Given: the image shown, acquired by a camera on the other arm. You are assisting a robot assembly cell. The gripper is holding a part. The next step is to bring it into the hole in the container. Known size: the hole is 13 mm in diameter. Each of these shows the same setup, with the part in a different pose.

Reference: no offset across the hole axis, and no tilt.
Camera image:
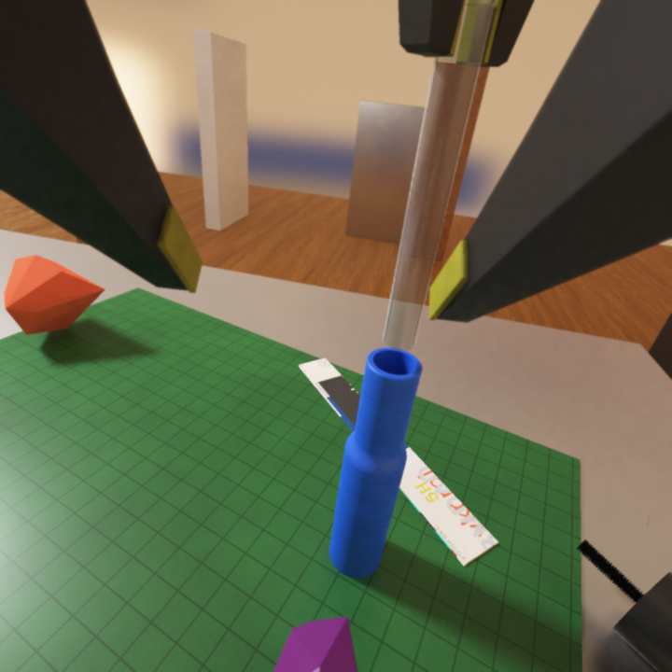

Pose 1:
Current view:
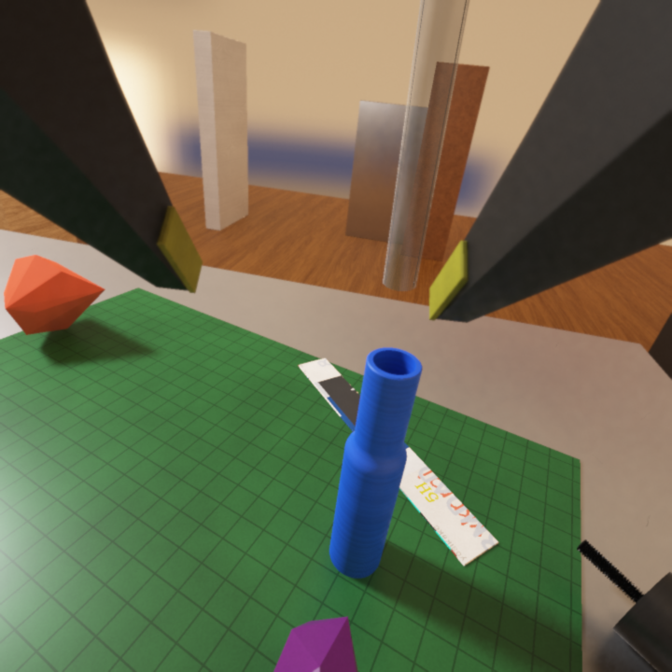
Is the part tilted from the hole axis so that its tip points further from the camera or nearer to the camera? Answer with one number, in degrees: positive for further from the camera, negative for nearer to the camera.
4.9

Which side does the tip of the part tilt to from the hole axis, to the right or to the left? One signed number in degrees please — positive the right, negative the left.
1.5

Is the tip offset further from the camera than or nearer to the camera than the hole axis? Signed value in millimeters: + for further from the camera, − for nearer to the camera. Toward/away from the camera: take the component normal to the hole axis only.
6.5

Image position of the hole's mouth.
(394, 362)

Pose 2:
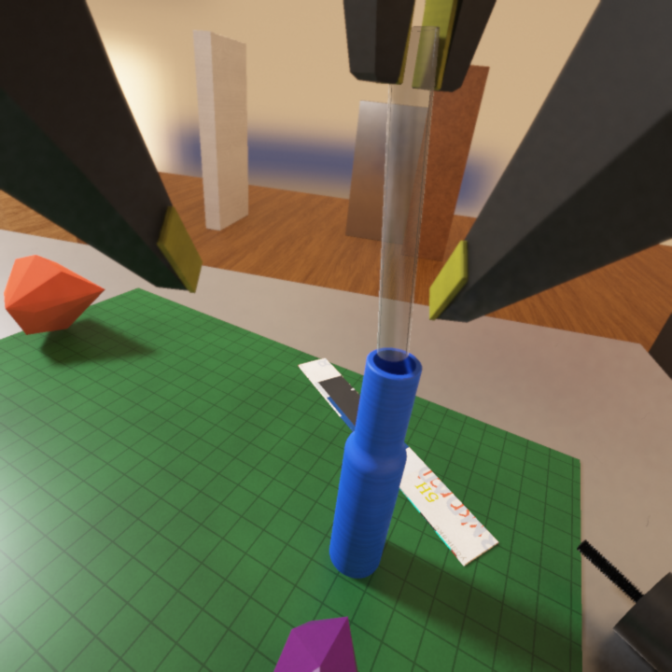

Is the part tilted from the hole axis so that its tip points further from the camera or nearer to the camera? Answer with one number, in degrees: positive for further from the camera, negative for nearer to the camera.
3.1

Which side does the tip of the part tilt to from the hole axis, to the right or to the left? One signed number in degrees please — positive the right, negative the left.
6.0

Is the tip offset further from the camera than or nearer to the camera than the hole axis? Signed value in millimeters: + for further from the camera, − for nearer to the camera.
1.5

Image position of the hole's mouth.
(394, 362)

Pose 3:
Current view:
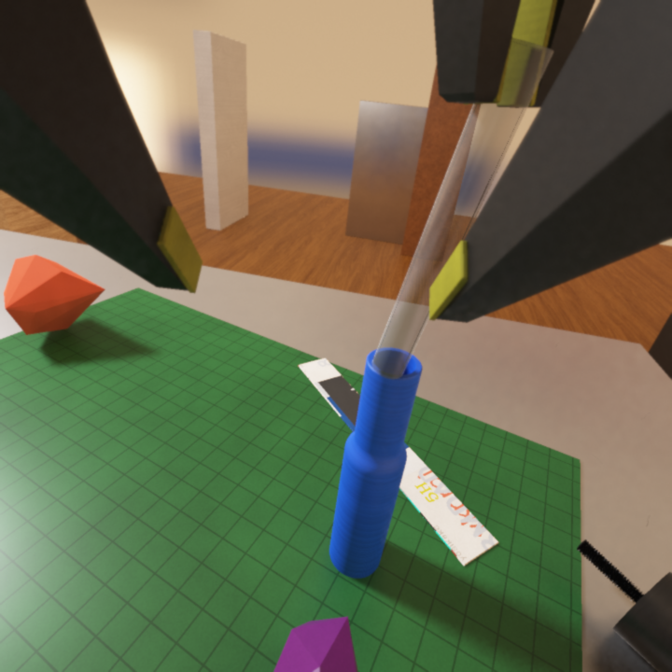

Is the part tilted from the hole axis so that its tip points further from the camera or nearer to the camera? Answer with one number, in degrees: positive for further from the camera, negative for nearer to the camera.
4.6

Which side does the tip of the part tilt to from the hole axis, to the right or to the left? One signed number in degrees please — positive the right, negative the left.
-9.3

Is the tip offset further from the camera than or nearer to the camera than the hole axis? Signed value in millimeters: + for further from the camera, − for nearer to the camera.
-5.1

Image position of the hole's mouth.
(394, 362)
